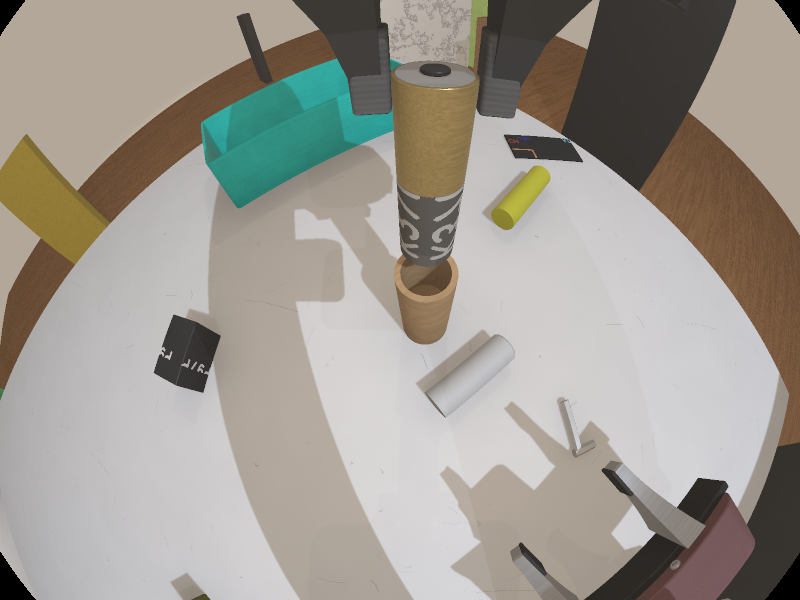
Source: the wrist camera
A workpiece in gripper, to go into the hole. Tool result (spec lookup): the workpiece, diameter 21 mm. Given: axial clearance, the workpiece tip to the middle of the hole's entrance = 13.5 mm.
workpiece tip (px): (426, 245)
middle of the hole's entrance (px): (426, 272)
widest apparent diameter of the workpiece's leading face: 52 px
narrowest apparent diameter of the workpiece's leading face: 41 px
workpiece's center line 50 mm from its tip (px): (432, 138)
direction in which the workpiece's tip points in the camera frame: [0.03, 0.46, 0.89]
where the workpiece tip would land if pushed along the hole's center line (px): (426, 262)

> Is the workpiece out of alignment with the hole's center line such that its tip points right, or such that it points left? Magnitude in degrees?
left, 1.9°

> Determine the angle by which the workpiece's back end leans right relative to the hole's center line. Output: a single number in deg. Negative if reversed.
1.9

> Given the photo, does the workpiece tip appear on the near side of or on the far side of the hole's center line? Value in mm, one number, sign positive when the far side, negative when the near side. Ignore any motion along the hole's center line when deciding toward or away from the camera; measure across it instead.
4.9

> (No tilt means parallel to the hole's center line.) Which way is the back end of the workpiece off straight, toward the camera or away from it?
Away from the camera, by 2.4°.
